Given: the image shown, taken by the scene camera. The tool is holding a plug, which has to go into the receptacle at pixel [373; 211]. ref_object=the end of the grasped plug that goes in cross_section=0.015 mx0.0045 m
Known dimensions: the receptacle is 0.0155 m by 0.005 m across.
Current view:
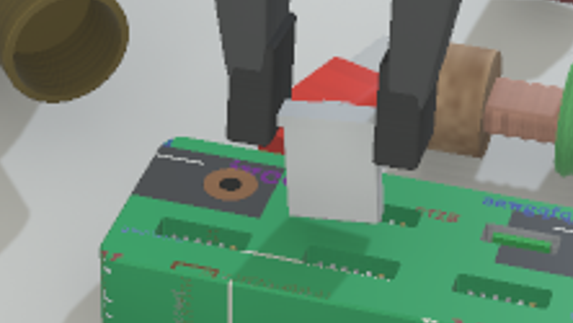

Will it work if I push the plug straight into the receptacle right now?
No. Swing the plug's top 4° to the right and 3° toward the viewer, pivoting on its bottom. Move the plug 0.61 cm to the right and 0.36 cm away from the viewer. Then guide it straight in.

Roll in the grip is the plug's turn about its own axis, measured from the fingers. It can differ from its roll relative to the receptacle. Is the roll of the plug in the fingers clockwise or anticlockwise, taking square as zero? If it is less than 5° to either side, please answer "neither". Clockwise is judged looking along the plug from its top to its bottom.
neither

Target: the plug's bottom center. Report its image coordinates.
(336, 213)

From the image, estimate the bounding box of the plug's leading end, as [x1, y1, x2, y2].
[288, 201, 384, 225]

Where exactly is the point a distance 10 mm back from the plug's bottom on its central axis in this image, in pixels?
(333, 161)

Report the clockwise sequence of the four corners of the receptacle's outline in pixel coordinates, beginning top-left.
(332, 194), (423, 211), (415, 228), (324, 211)

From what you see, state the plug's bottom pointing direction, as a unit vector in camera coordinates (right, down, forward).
[0.04, 0.90, 0.44]

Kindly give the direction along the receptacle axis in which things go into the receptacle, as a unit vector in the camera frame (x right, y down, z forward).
[-0.03, 0.87, 0.48]

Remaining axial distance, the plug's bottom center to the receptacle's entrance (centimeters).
0.19 cm

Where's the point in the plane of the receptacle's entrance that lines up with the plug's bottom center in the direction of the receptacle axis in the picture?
(336, 222)

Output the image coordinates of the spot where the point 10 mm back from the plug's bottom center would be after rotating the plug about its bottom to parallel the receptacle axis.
(338, 162)
